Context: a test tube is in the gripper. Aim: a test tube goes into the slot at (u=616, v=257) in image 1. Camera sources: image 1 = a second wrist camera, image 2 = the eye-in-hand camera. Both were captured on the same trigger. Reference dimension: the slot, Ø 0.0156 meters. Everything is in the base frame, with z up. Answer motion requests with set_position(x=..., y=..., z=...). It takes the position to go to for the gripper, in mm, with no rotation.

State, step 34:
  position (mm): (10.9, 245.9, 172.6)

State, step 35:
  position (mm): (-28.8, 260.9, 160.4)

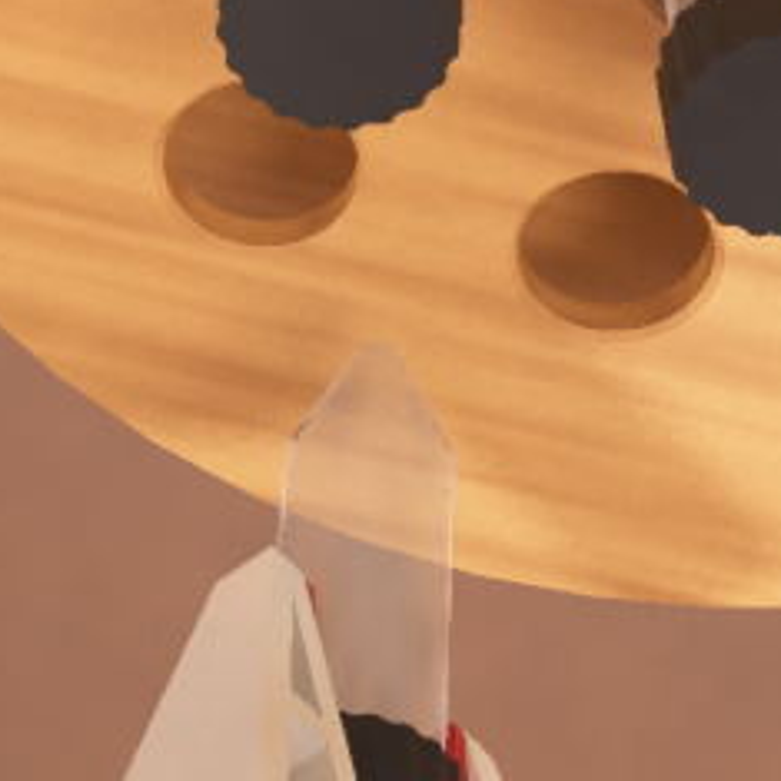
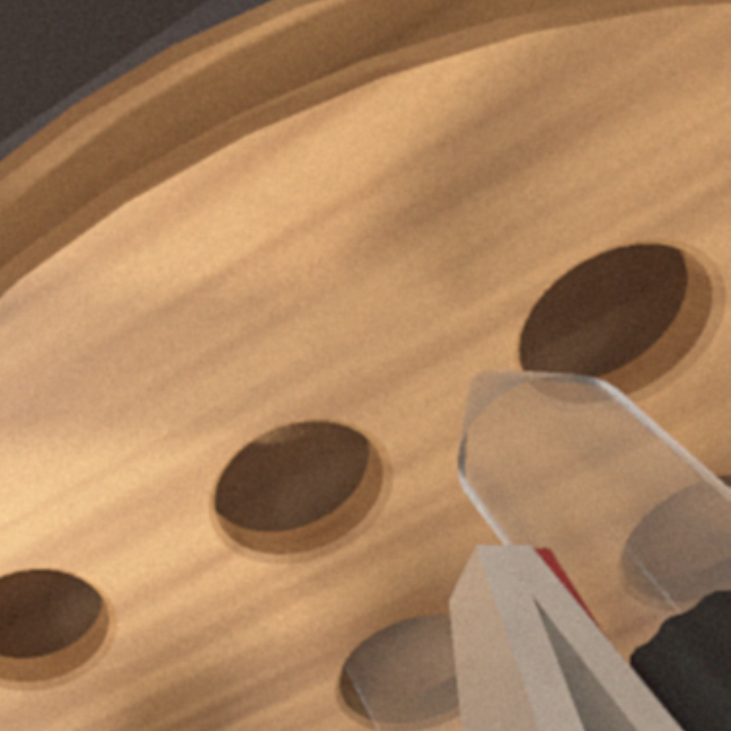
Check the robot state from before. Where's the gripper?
(-28.8, 260.9, 160.4)
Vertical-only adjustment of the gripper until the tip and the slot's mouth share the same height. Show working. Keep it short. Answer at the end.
Now at (-28.8, 260.9, 160.4)
Move by (0.0, 0.0, -8.4)
x: -28.8 + 0.0 = -28.8
y: 260.9 + 0.0 = 260.9
z: 160.4 - 8.4 = 152.0
So: set_position(x=-28.8, y=260.9, z=152.0)
